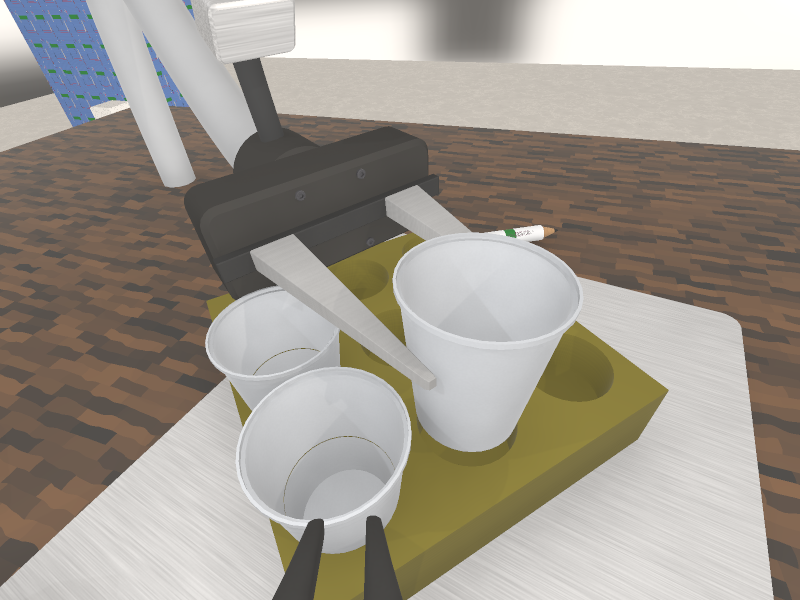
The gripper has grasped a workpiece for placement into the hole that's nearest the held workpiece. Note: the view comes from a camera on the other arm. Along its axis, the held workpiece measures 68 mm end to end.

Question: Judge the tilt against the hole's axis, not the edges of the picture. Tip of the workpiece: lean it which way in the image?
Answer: Right
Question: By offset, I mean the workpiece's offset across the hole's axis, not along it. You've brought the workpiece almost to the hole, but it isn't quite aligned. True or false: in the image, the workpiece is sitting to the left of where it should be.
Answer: True
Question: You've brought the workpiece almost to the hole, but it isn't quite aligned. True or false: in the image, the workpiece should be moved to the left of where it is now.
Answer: False
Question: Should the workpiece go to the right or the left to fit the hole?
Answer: It should go to the right.
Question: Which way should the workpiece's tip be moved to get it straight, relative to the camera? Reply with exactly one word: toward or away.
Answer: away
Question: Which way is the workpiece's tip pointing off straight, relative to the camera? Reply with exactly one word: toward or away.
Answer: toward
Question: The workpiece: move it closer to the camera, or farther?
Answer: Farther
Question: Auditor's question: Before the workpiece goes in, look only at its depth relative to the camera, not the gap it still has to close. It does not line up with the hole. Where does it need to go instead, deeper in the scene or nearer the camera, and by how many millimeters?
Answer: Deeper in the scene, 5.5 mm
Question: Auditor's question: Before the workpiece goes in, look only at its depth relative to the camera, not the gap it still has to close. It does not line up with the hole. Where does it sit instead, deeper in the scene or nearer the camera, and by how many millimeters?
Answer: Nearer the camera, 5.5 mm
